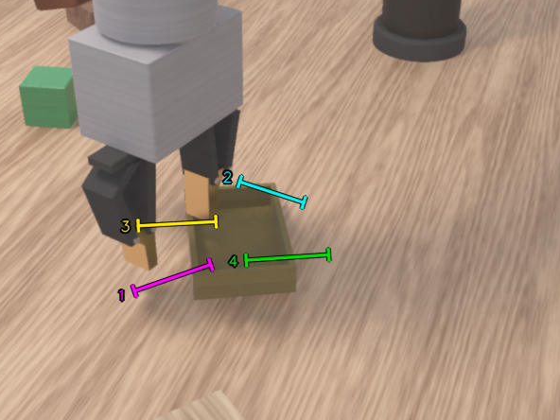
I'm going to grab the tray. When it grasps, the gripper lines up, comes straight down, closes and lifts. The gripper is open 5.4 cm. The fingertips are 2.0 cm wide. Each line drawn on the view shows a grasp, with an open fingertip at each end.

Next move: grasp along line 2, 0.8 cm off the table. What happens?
A finger catches its edge, and pushes it aside.
